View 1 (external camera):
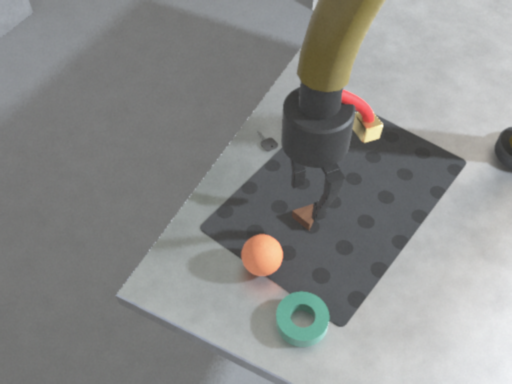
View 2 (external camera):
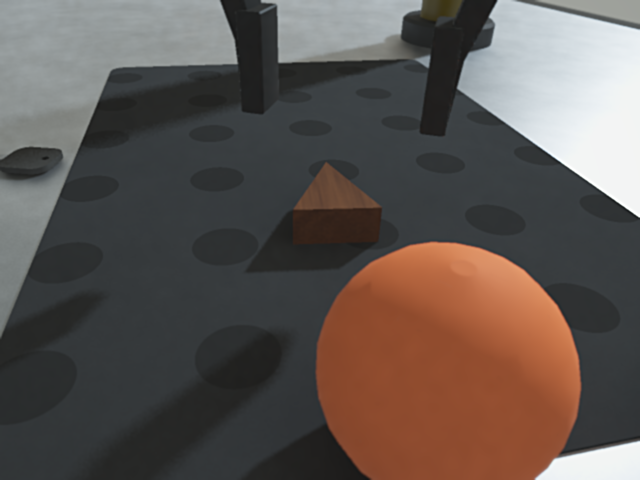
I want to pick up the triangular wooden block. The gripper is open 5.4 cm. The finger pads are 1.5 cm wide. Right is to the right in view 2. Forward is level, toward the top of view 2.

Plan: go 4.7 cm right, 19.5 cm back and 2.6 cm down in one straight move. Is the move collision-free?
No
